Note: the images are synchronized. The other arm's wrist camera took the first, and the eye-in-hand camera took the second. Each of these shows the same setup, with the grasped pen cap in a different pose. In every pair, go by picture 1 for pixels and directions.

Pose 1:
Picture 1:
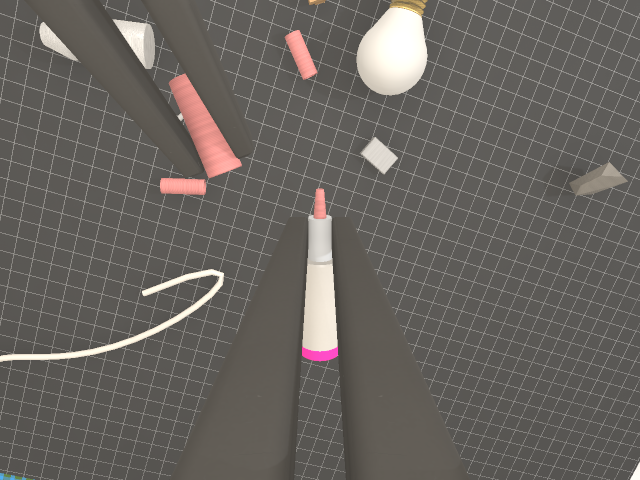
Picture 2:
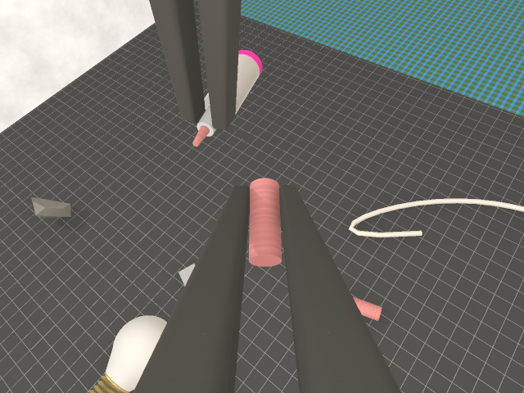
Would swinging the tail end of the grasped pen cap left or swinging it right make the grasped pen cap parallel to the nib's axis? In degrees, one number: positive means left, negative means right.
-20
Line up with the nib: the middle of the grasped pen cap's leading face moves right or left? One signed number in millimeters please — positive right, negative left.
32.2
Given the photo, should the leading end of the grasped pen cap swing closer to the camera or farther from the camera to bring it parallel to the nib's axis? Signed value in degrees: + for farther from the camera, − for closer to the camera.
8
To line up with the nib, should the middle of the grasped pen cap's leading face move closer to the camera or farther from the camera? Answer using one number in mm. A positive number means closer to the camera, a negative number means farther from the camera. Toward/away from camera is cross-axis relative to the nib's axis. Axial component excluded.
12.4

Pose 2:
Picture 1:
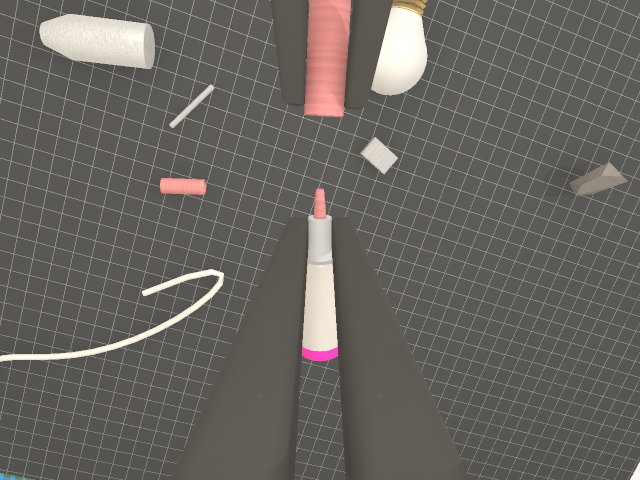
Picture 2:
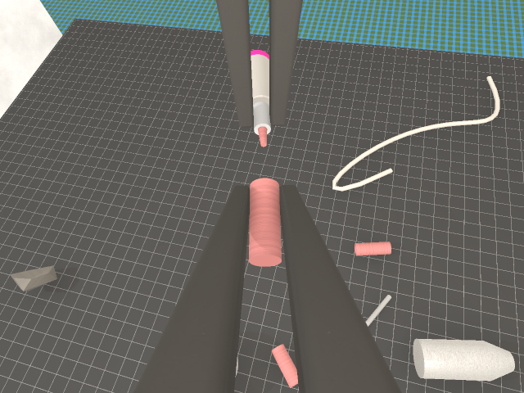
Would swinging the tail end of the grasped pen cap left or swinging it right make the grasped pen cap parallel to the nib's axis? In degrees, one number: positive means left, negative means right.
3
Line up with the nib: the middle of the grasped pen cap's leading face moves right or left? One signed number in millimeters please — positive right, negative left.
-1.2
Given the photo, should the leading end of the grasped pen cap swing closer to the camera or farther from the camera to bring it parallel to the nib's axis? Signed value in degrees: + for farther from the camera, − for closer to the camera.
4
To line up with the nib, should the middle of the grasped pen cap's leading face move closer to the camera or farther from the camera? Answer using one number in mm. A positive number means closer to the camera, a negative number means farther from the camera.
-0.8

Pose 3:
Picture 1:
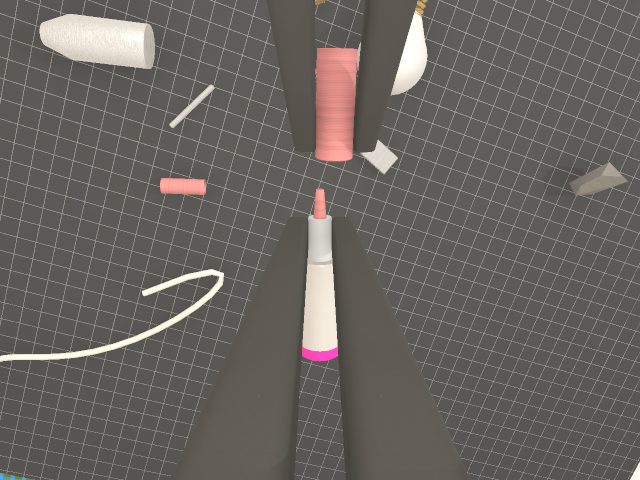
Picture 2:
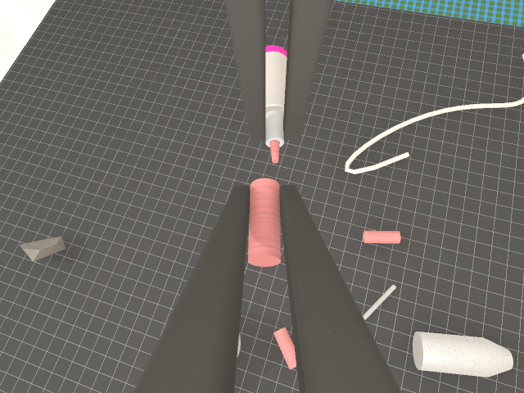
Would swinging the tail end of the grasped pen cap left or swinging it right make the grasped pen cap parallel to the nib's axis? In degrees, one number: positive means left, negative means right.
1
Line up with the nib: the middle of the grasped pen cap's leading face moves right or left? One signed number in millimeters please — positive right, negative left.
-4.6
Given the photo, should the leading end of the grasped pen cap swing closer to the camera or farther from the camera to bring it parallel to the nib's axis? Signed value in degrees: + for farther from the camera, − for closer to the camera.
-3
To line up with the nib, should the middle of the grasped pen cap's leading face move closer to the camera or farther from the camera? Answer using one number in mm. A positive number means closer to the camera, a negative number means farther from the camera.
2.8
